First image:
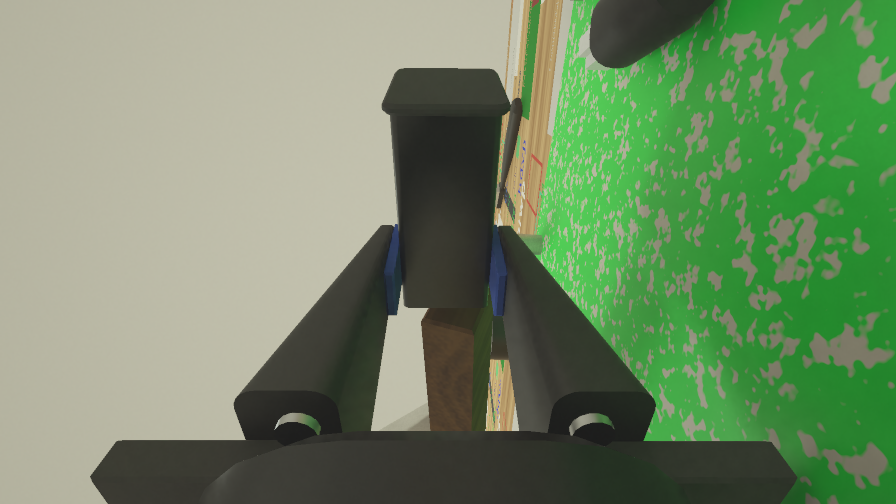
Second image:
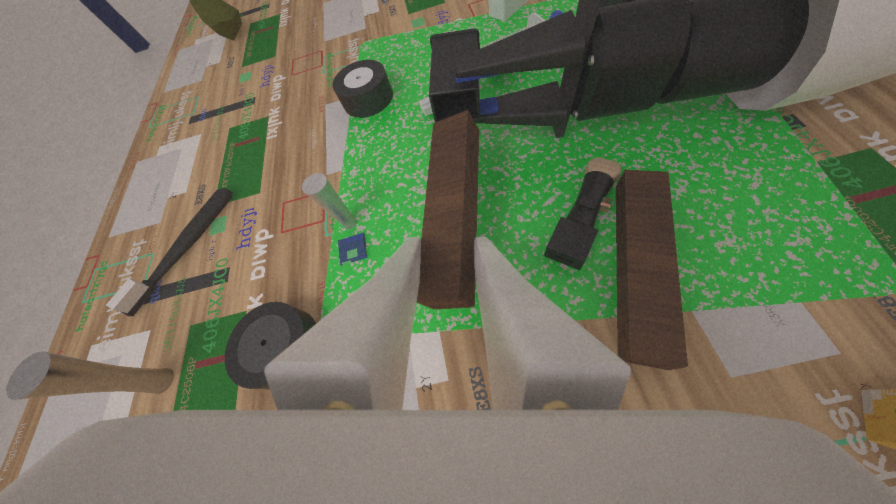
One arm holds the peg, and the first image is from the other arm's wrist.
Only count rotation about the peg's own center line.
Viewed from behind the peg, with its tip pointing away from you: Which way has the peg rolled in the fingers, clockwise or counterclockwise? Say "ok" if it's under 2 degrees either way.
counterclockwise
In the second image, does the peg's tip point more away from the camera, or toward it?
away
